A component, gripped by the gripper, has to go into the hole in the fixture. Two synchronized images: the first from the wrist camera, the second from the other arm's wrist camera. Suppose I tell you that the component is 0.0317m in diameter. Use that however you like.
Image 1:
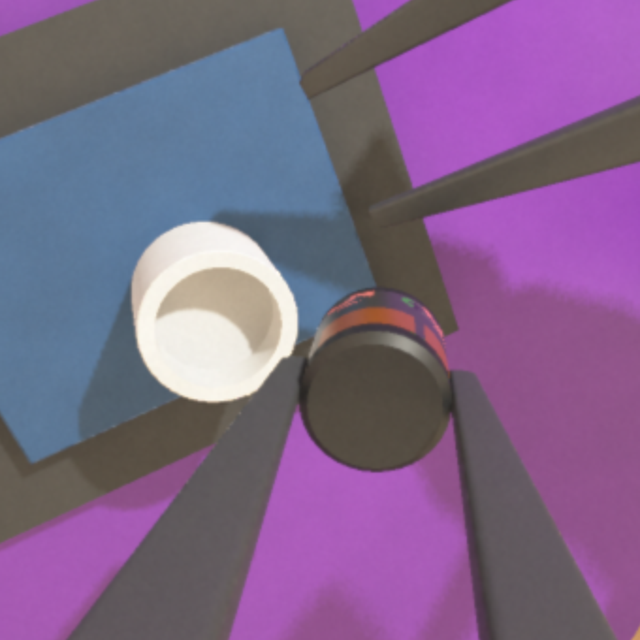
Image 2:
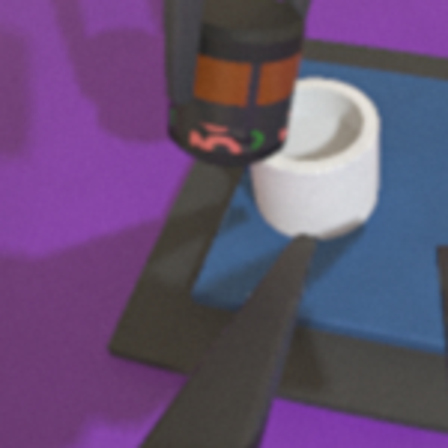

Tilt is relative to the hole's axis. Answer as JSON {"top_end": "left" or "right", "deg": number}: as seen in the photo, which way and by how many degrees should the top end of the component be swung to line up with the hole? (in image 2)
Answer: {"top_end": "left", "deg": 14}
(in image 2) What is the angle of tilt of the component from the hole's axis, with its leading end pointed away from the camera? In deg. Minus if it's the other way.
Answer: -14
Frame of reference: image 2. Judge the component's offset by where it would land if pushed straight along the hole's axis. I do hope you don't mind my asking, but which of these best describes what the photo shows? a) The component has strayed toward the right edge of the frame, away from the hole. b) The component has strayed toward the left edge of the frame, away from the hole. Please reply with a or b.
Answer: b
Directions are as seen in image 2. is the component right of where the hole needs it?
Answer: no
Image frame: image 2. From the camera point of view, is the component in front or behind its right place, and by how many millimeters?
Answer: In front, 26 mm
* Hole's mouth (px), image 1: (219, 328)
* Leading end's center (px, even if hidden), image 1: (379, 347)
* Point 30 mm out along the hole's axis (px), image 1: (237, 372)
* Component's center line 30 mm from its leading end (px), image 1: (375, 395)
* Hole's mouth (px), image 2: (311, 122)
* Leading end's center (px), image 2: (226, 137)
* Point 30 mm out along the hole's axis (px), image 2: (305, 47)
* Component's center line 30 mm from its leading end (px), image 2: (239, 31)
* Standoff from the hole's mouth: 24 mm
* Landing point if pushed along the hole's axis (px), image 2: (238, 197)
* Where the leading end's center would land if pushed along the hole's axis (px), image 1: (351, 315)
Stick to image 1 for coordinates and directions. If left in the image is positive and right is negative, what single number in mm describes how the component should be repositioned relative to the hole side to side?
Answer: +36 mm
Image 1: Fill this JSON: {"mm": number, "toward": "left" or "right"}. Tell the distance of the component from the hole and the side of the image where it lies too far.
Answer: {"mm": 36, "toward": "right"}
